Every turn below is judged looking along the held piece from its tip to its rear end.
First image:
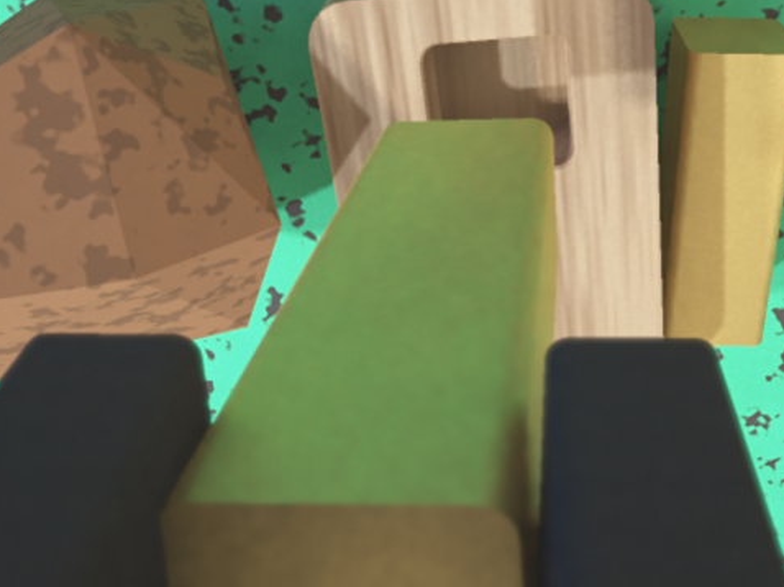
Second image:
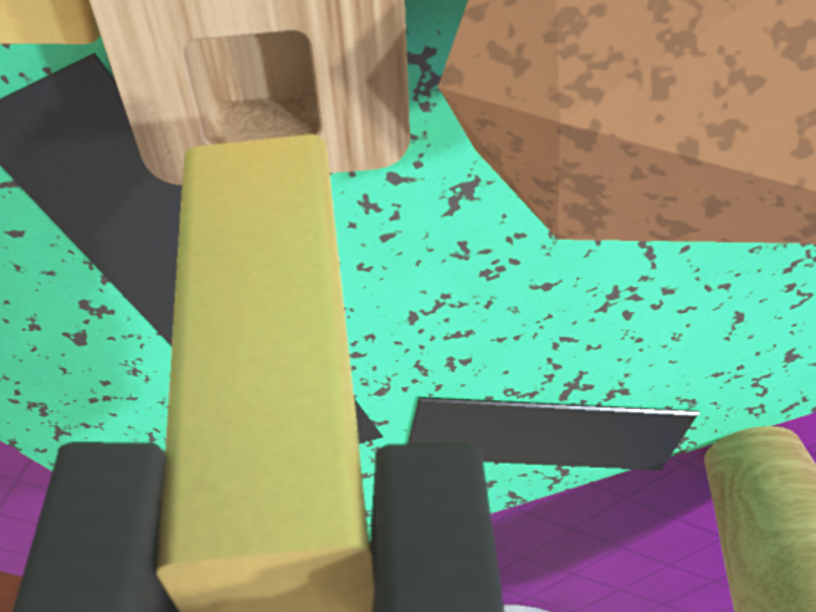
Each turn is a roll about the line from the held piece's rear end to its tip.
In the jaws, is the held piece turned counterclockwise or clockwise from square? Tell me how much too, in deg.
4° clockwise
